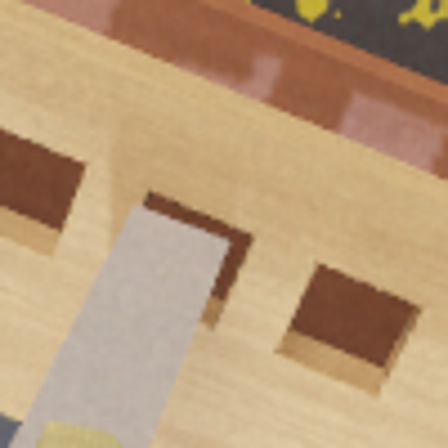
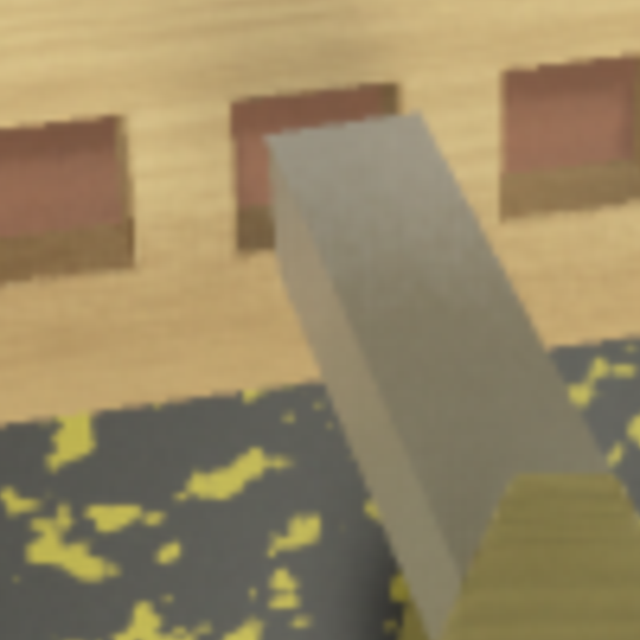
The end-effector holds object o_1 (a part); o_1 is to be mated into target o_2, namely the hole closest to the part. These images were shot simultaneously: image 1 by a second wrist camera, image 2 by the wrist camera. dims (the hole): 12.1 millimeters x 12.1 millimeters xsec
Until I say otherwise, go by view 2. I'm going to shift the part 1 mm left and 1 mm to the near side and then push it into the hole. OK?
Yes. It's already straight, so go ahead.
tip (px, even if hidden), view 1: [167, 263]
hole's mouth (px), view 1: [182, 261]
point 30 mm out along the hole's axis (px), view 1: [123, 394]
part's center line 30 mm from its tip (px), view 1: [105, 399]
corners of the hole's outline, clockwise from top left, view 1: [149, 192], [254, 237], [213, 328], [112, 285]
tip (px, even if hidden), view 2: [346, 188]
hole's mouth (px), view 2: [319, 170]
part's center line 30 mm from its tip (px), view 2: [453, 415]
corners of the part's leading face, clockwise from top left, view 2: [272, 136], [411, 116], [418, 238], [282, 260]
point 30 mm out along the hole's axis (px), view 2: [421, 392]
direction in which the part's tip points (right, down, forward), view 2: [-0.28, -0.56, 0.78]
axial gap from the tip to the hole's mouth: 3 mm
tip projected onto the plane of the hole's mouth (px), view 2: [338, 172]
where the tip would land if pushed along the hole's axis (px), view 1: [171, 254]
